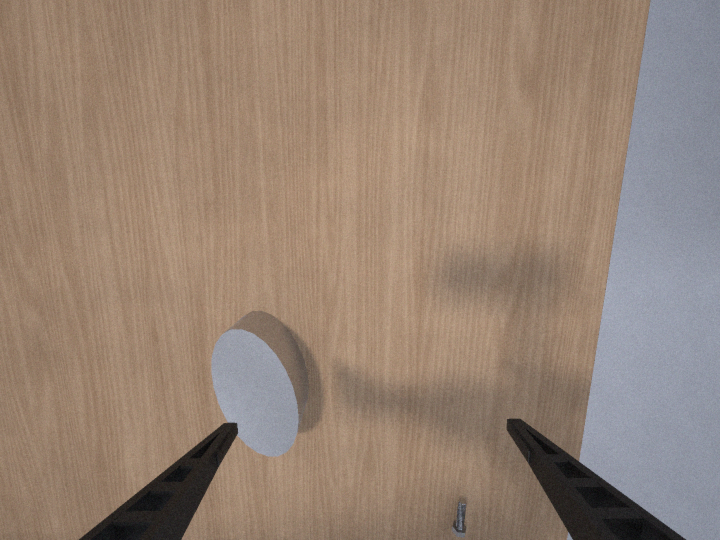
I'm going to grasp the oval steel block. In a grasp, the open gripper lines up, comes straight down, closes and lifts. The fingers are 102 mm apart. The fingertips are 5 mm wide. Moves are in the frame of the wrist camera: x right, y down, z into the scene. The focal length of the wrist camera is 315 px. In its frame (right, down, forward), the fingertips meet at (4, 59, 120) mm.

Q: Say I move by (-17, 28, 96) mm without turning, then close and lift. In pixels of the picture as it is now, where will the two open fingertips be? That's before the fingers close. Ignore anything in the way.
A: (267, 398) and (416, 396)

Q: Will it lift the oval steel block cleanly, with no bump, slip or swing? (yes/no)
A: no
